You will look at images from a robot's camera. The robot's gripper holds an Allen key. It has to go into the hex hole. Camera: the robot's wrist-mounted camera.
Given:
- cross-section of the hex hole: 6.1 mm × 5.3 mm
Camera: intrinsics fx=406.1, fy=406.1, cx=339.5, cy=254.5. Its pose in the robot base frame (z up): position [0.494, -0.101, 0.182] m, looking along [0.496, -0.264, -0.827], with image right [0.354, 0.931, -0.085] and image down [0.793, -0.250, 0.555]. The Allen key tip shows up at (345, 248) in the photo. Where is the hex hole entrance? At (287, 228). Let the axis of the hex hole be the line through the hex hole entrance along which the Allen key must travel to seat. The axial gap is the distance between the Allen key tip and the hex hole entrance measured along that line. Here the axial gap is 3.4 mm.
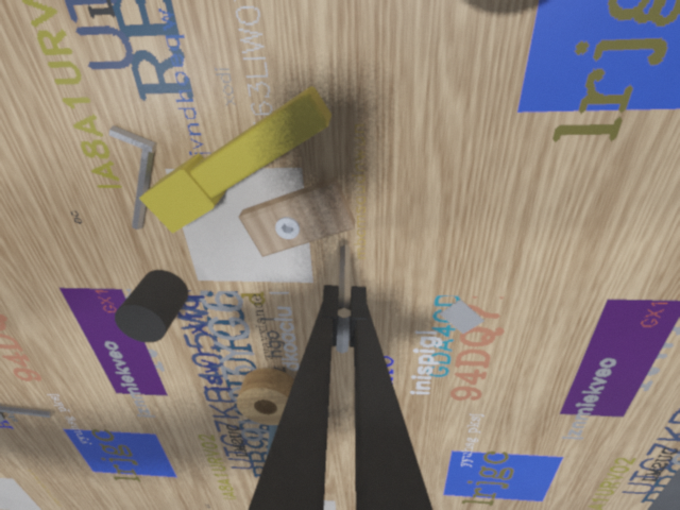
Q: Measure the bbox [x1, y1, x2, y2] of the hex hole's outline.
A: [281, 223, 293, 233]
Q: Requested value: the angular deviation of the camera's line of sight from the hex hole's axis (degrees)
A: 33 degrees
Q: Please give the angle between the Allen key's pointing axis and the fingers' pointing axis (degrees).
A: 0 degrees
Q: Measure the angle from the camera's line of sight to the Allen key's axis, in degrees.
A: 34 degrees
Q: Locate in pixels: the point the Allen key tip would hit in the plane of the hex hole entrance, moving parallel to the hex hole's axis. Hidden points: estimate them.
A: (345, 245)
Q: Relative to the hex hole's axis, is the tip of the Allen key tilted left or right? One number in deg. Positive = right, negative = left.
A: -4
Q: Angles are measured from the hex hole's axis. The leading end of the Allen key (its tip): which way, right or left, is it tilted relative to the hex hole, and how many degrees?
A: Left, 4°
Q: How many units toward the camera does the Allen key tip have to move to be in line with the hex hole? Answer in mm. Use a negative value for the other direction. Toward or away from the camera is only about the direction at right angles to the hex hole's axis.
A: 0.7
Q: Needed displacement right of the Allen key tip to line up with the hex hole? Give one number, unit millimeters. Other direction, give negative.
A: -29.9
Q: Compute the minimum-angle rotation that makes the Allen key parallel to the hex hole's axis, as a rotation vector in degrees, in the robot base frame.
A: [3, -2, 0]
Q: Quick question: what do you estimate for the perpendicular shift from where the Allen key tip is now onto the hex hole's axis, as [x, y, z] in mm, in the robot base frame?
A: [-17.6, -24.2, 0.0]
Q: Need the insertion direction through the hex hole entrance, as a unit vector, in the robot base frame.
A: [0.00, 0.00, -1.00]
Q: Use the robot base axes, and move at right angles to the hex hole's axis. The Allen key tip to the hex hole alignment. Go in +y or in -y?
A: -y
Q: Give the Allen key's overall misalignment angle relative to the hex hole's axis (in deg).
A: 4 degrees
